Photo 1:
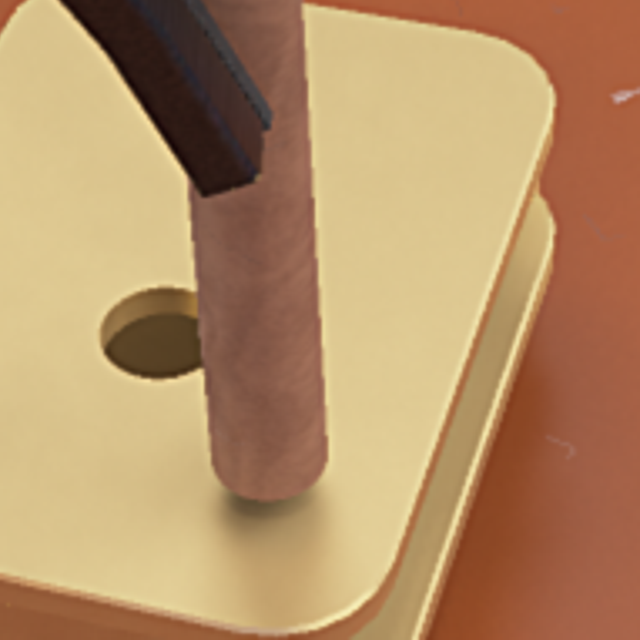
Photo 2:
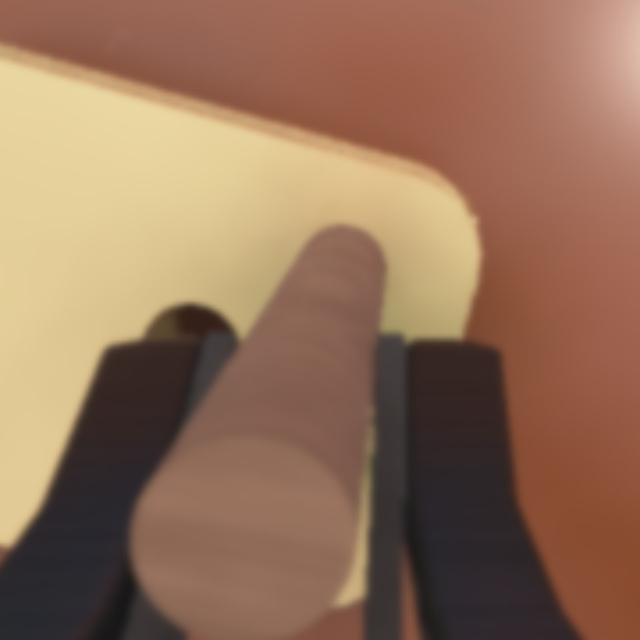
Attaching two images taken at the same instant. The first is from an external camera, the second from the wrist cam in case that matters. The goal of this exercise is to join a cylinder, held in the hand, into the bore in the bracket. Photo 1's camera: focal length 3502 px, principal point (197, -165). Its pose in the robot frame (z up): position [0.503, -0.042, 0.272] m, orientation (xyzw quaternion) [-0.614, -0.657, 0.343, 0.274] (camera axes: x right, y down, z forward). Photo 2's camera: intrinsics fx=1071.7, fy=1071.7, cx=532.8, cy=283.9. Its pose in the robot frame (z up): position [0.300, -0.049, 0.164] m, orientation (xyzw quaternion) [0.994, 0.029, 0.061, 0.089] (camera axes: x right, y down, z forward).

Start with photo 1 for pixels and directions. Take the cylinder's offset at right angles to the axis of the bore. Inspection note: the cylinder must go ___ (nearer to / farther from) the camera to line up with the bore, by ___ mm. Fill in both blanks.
Farther from, 19.7 mm
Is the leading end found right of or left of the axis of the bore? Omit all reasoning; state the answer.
right
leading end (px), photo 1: (269, 455)
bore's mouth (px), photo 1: (162, 332)
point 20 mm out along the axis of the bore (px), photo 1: (147, 178)
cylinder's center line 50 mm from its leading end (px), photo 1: (239, 32)
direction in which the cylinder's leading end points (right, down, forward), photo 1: [0.06, 0.79, 0.62]
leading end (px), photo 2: (342, 267)
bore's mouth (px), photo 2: (191, 350)
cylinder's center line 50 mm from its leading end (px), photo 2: (303, 380)
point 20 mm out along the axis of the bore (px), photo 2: (153, 396)
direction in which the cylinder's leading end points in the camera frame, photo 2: [-0.12, -0.18, 0.98]
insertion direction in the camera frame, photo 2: [-0.12, -0.18, 0.98]
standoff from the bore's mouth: 3.7 mm
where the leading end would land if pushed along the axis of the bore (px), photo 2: (344, 262)
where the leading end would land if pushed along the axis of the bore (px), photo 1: (271, 483)
